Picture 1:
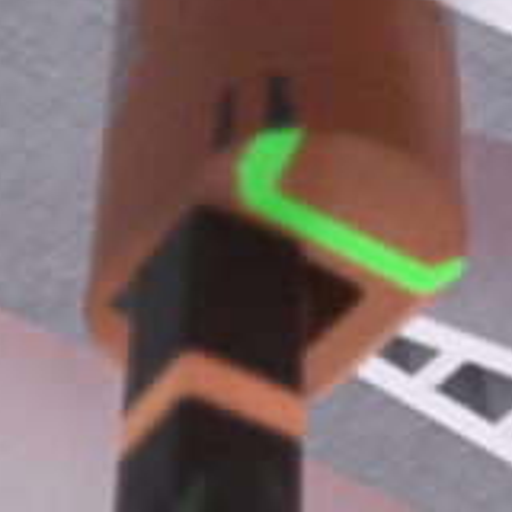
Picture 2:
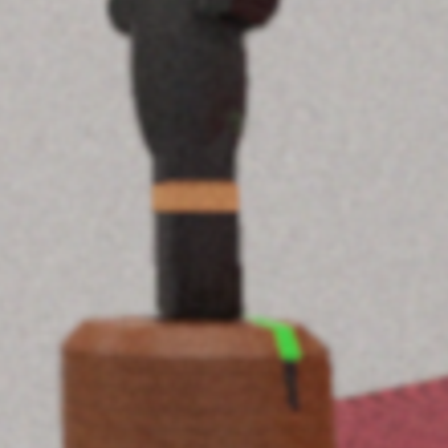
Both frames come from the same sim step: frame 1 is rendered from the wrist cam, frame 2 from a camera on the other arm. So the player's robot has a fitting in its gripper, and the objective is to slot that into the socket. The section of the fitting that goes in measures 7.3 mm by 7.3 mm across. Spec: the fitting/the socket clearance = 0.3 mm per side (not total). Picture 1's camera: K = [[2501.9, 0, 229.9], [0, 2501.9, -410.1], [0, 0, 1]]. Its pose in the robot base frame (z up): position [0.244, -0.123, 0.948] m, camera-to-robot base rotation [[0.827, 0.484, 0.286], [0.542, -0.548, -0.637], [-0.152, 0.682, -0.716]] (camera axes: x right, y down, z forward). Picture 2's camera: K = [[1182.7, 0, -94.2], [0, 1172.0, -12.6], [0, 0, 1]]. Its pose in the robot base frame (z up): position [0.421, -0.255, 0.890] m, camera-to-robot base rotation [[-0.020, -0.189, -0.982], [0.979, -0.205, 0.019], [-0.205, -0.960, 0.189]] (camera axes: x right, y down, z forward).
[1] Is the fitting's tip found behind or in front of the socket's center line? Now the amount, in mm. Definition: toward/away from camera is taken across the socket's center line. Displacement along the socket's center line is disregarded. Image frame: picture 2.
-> Behind, 4 mm
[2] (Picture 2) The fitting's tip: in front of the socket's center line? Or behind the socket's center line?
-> Behind
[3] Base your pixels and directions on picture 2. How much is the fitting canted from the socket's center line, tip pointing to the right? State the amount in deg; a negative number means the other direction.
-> 0
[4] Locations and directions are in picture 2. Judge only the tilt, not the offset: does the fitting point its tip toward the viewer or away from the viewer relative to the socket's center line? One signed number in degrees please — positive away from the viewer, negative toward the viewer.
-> 0
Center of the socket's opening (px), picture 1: x=272, y=300
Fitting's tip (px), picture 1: x=219, y=259
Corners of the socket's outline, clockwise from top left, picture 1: x=172, y=310, x=254, y=230, x=373, y=290, x=289, y=367
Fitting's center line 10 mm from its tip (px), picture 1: x=212, y=410
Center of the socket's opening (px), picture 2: x=197, y=321
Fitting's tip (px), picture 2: x=199, y=315
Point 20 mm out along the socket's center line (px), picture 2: x=188, y=110
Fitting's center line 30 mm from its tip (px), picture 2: x=186, y=16
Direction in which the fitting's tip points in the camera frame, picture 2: [0.00, 0.98, -0.19]
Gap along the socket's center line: 0 mm
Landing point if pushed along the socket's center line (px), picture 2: x=199, y=317
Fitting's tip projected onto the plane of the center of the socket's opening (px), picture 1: x=220, y=257
